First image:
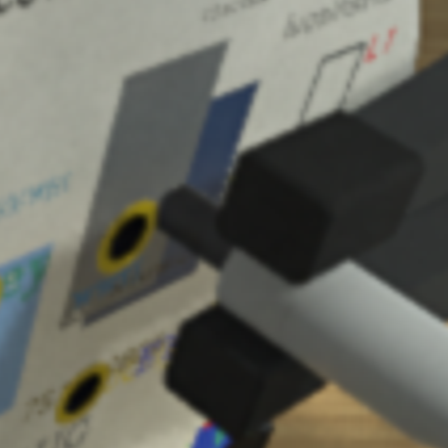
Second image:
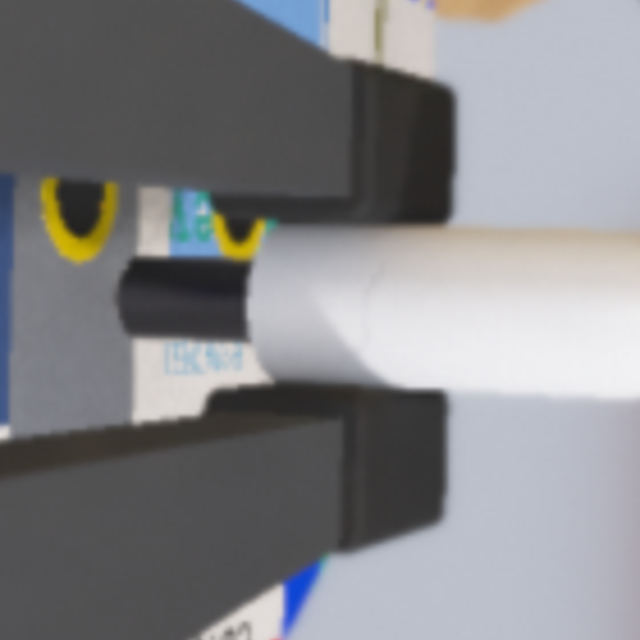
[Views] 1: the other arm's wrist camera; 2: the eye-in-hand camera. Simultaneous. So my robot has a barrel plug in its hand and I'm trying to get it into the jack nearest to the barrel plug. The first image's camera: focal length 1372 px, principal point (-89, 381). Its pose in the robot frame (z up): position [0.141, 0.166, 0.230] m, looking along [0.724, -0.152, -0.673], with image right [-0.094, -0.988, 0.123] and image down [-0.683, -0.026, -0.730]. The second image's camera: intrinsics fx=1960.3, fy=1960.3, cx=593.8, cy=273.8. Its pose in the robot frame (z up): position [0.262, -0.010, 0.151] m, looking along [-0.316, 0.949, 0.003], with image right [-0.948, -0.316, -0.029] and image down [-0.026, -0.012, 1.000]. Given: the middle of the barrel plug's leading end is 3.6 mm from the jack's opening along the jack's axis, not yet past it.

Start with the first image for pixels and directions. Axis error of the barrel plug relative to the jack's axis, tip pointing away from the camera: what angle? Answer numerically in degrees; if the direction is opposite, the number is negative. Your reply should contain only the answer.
0

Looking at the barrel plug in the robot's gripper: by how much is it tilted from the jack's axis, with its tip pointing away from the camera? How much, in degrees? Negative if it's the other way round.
0
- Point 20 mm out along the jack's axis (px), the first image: (275, 343)
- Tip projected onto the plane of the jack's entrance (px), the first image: (141, 185)
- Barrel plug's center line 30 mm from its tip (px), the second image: (571, 312)
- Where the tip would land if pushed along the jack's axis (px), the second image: (78, 294)
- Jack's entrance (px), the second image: (80, 192)
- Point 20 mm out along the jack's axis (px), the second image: (365, 197)
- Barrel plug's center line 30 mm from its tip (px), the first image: (415, 373)
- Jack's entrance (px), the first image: (127, 237)

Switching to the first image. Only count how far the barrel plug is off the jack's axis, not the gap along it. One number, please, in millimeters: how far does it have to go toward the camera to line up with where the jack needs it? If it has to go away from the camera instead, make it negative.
-4 mm
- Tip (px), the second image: (127, 296)
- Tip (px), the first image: (167, 203)

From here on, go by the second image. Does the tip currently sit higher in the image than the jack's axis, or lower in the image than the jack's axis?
Lower

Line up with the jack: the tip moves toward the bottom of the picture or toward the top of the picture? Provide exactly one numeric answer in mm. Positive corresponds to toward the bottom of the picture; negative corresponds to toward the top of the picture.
-7
